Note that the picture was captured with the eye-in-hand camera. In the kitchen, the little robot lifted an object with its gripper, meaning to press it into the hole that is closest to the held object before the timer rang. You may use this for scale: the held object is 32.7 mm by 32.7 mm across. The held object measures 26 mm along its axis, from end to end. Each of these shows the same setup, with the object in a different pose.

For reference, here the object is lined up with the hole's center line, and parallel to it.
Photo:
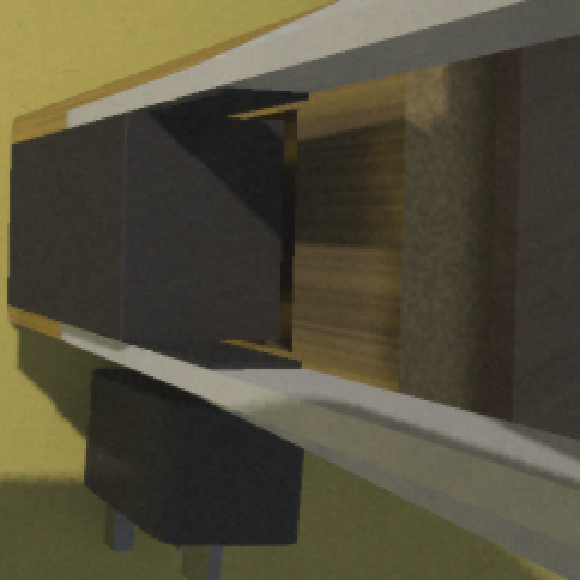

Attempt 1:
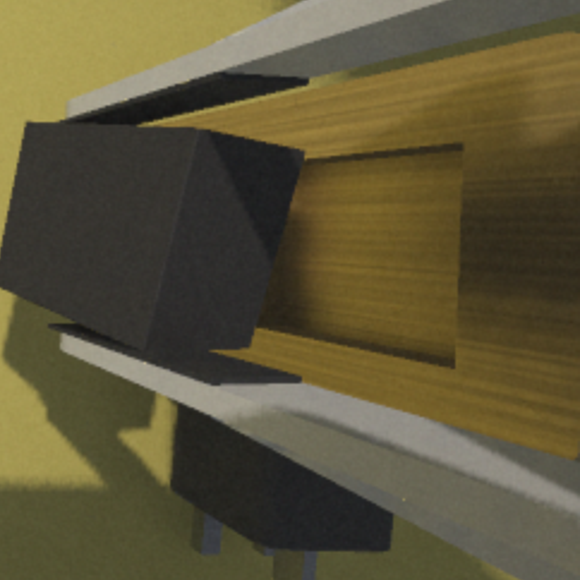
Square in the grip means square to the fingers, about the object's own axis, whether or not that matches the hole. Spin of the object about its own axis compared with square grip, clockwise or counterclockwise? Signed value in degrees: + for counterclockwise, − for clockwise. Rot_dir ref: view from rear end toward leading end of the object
-11
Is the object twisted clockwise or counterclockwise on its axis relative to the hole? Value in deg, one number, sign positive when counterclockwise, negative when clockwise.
-10
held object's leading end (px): (177, 231)
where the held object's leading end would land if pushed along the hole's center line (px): (318, 236)
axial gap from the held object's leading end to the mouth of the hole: 31 mm

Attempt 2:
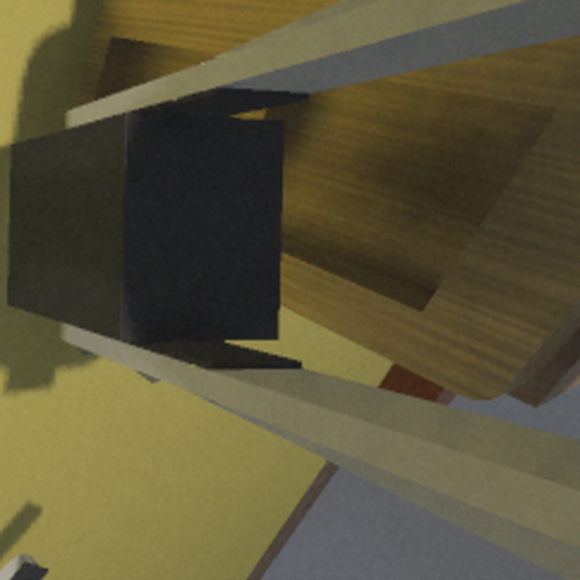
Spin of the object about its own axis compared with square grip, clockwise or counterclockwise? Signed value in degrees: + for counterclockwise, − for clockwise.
0
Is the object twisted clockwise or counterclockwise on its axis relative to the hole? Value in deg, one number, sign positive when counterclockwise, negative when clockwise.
26
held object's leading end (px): (191, 228)
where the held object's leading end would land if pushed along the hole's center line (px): (300, 208)
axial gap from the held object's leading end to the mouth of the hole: 33 mm

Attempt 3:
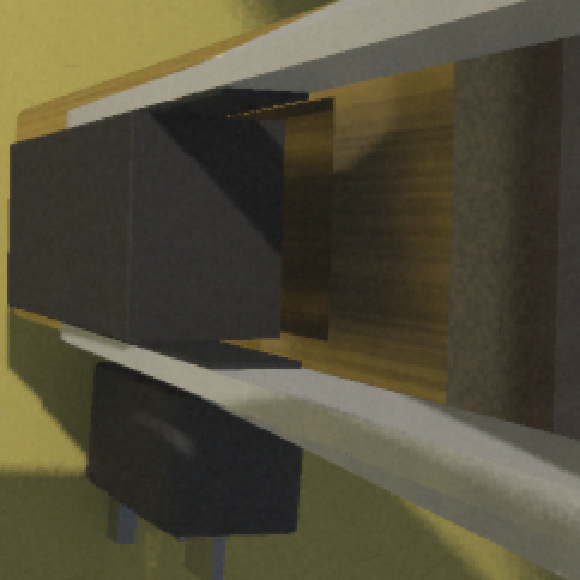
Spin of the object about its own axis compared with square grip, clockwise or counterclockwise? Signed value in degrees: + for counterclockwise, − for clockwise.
0
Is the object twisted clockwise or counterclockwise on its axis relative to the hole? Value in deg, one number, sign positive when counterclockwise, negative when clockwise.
0
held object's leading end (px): (189, 228)
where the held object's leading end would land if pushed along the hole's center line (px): (207, 228)
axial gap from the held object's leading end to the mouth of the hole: 4 mm

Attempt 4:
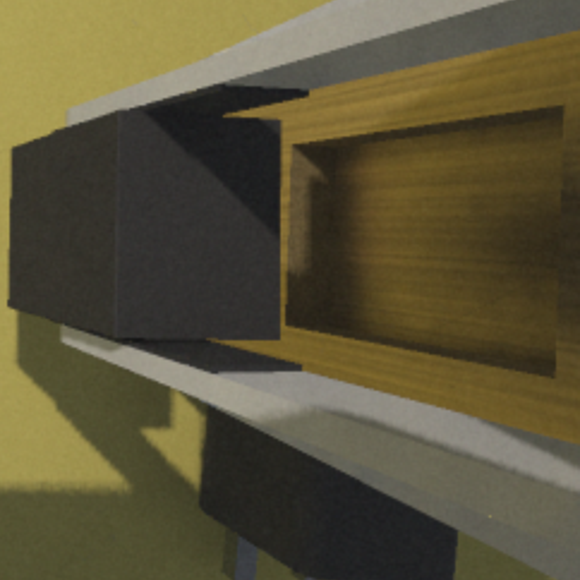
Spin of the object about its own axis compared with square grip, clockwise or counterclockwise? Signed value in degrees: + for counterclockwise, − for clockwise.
2
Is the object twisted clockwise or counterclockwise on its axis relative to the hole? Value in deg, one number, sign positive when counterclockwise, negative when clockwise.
2
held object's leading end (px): (192, 230)
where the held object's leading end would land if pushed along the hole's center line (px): (326, 236)
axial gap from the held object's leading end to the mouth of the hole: 27 mm

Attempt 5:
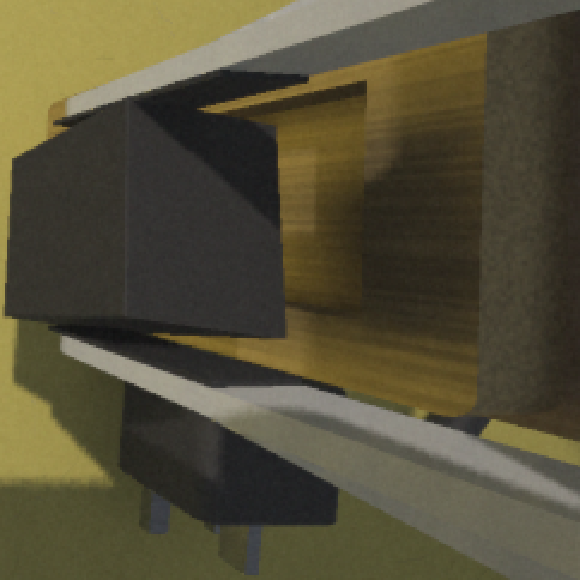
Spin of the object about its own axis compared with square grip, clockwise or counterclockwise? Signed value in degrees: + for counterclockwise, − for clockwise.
10
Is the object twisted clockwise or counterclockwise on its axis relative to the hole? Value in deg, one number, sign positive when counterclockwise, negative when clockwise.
10
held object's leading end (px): (190, 243)
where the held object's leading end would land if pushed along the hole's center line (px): (246, 244)
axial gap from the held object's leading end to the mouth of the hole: 12 mm

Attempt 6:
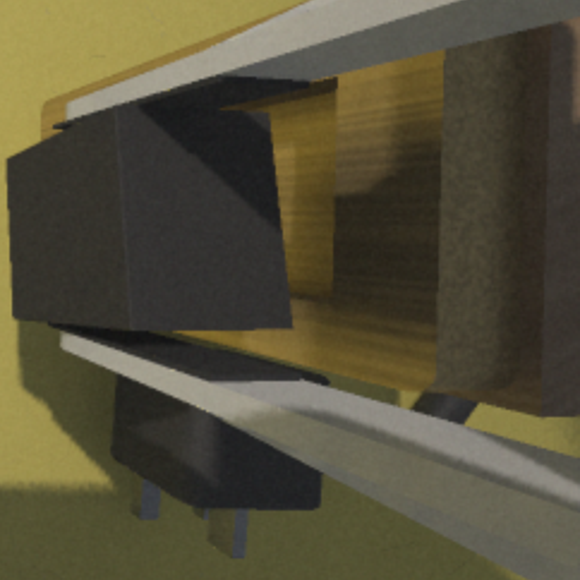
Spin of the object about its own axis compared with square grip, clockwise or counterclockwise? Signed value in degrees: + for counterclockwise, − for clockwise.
8
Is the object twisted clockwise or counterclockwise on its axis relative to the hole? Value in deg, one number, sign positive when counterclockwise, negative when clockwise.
8
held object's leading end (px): (191, 230)
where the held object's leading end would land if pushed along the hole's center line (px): (249, 231)
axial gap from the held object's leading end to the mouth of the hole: 12 mm

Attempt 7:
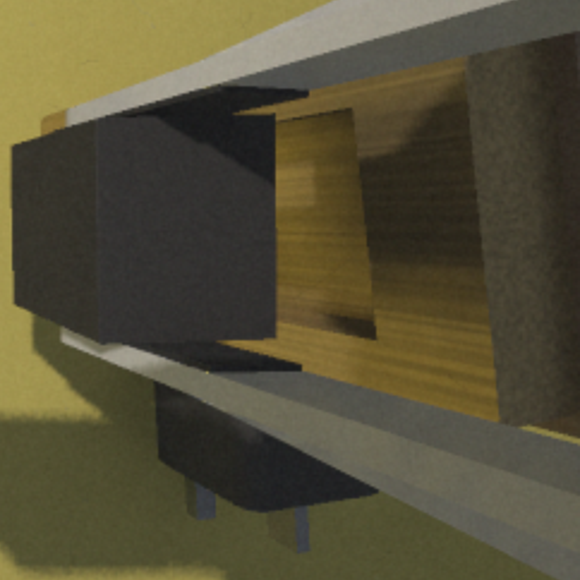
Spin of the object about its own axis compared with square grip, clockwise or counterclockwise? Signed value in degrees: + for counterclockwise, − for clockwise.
-1
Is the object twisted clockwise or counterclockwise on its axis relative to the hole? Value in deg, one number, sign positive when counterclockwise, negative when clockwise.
0
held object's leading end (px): (195, 223)
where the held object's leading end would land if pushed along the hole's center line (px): (268, 213)
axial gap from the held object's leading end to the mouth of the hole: 15 mm
